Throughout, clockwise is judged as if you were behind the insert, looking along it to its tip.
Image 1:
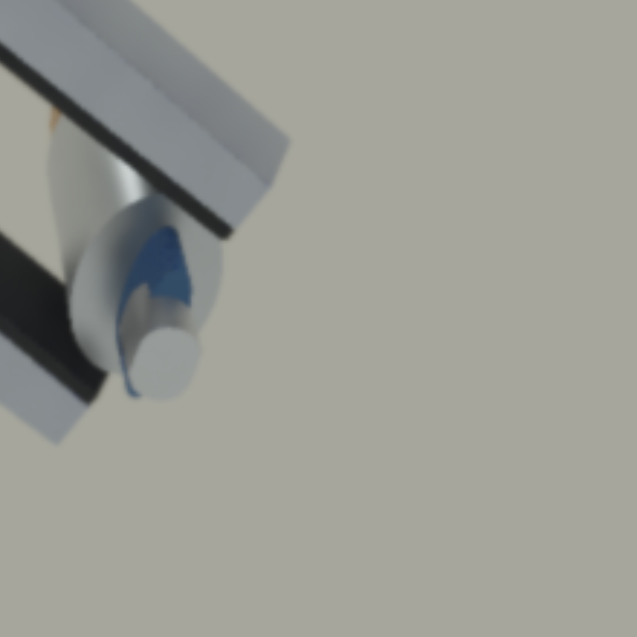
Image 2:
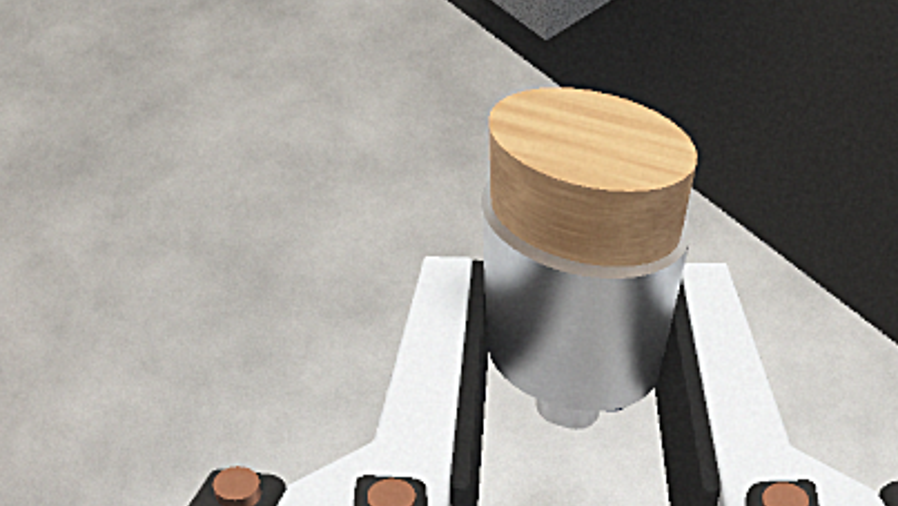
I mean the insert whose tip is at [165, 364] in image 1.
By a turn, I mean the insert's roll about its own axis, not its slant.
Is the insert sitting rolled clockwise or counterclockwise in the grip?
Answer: clockwise

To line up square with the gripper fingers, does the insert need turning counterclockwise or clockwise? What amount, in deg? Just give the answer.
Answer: 18° counterclockwise

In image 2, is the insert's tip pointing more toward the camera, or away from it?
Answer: away
